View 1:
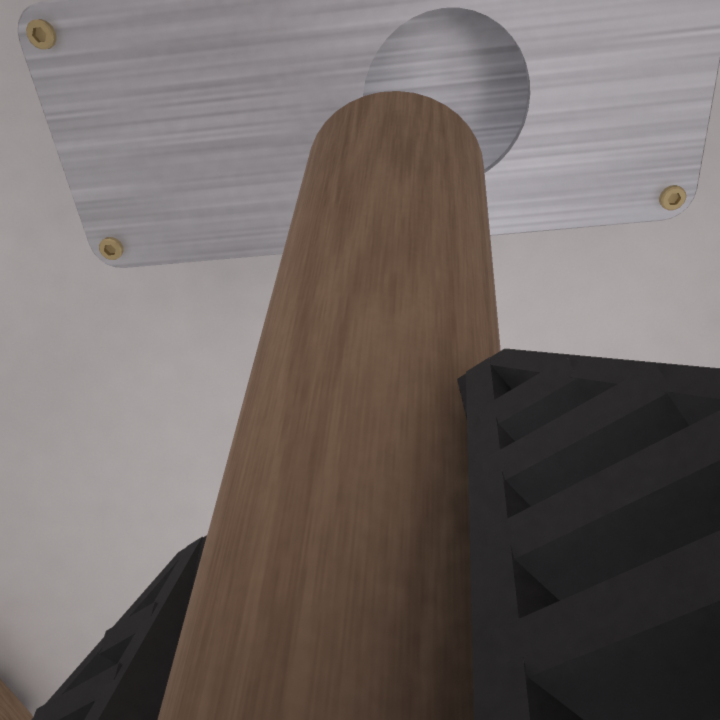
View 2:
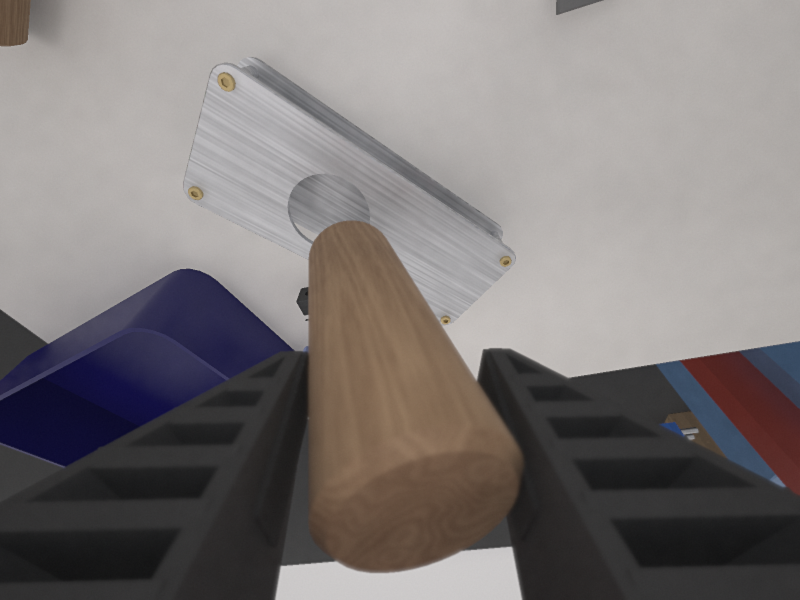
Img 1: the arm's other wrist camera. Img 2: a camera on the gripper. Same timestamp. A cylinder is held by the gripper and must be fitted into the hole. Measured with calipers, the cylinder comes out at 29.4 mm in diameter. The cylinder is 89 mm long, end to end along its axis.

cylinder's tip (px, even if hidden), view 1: [395, 171]
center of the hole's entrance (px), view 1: [445, 102]
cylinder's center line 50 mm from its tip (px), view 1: [375, 402]
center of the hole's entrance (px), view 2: [329, 214]
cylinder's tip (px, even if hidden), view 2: [351, 259]
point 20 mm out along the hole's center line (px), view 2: [321, 238]
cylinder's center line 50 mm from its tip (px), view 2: [375, 340]
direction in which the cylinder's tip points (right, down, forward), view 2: [-0.23, -0.47, 0.85]
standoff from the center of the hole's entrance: 31.2 mm
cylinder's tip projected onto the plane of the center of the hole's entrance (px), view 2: [358, 219]
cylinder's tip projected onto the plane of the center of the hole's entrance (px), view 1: [391, 132]
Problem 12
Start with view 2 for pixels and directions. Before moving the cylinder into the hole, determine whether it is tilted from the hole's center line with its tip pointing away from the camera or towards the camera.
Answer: away
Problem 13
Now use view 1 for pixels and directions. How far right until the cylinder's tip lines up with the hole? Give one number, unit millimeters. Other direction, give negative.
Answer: 11.0
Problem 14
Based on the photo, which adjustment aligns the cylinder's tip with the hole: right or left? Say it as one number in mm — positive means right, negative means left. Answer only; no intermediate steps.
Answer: 11.0
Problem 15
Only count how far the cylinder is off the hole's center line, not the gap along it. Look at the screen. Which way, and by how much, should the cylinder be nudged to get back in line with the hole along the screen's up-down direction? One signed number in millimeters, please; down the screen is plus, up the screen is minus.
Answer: -5.9 mm
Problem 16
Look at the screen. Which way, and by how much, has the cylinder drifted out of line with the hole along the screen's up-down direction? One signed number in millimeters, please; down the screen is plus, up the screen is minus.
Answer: +5.9 mm
